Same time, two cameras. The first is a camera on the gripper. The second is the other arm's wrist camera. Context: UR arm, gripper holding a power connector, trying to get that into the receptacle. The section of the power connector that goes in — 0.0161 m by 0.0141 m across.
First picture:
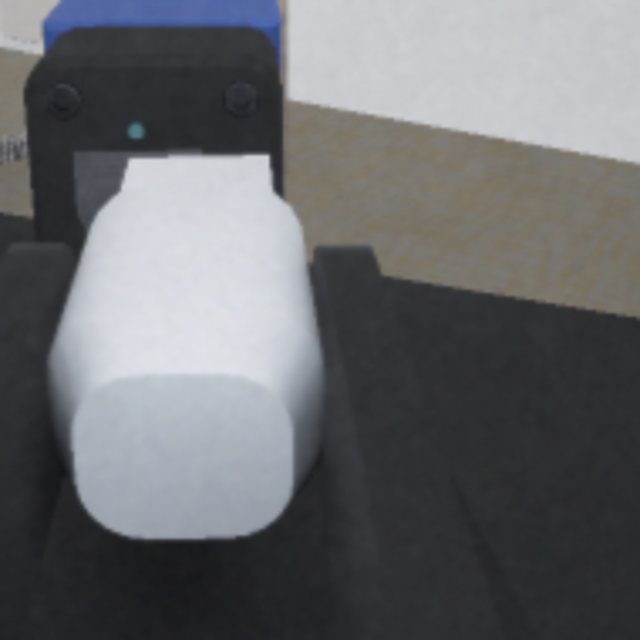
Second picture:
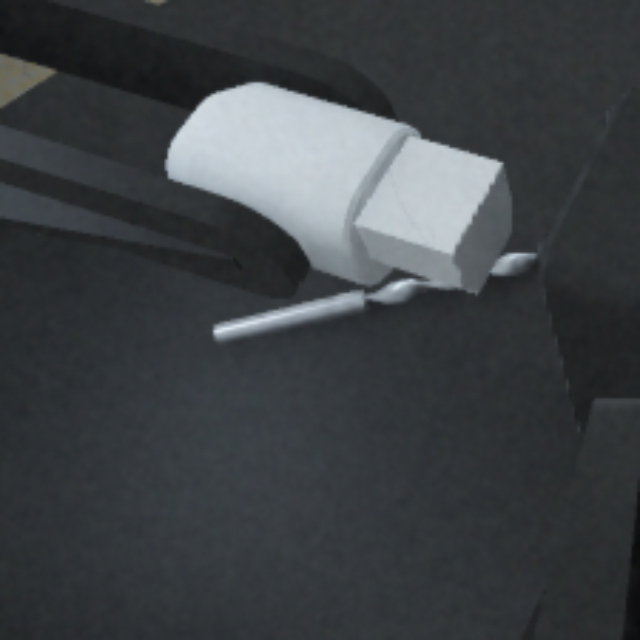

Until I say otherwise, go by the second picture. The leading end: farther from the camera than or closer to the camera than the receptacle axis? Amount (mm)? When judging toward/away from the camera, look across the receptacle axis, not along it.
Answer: 8.2 mm closer
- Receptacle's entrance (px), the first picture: [139, 203]
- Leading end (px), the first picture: [201, 212]
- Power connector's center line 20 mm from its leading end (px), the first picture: [195, 292]
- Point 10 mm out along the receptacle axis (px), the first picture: [132, 235]
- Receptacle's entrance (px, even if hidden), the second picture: [601, 232]
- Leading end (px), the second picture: [487, 236]
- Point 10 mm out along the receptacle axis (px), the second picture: [539, 213]
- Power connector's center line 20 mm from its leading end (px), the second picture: [362, 198]
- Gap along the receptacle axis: 13.5 mm
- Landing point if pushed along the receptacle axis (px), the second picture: [575, 264]
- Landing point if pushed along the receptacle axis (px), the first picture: [204, 171]
